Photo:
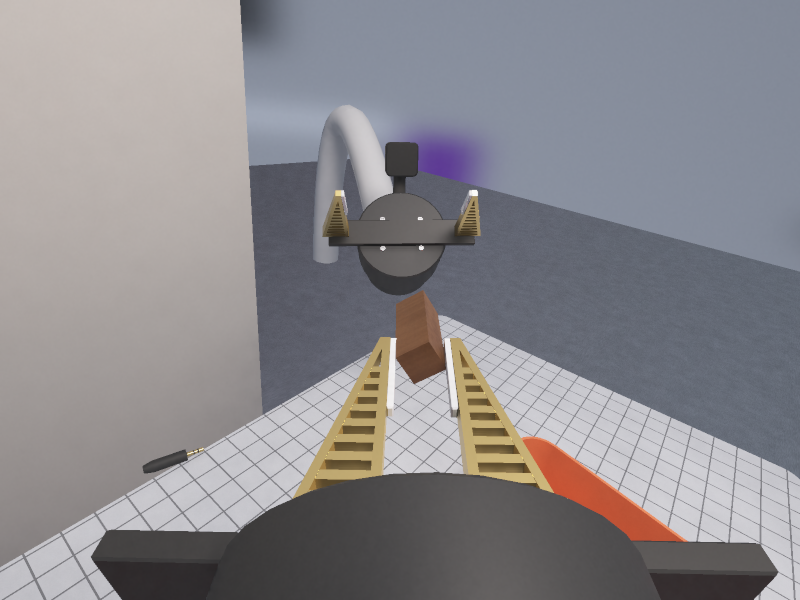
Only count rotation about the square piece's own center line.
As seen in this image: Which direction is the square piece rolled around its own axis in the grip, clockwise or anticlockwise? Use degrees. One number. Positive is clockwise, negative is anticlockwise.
-30
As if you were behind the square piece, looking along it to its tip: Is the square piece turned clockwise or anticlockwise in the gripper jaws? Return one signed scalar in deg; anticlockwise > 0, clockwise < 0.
30
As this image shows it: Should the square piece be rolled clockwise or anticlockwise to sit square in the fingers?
Clockwise
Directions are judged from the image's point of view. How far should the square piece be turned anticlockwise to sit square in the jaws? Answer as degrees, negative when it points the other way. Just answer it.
-30
